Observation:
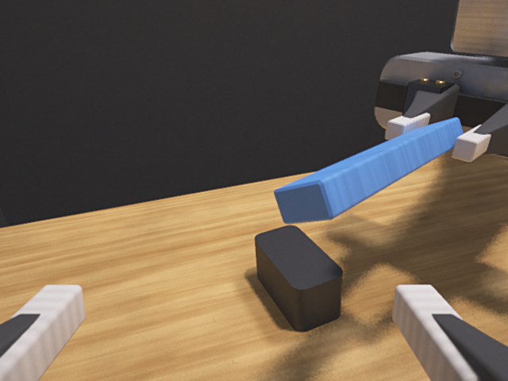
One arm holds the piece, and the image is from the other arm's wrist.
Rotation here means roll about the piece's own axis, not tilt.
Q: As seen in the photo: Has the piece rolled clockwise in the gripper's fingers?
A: No
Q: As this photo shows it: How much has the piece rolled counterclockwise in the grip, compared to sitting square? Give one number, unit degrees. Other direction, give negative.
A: 29
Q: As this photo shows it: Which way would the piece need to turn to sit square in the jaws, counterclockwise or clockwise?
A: Clockwise
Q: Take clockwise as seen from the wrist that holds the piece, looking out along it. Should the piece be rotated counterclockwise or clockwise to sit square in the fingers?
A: Counterclockwise
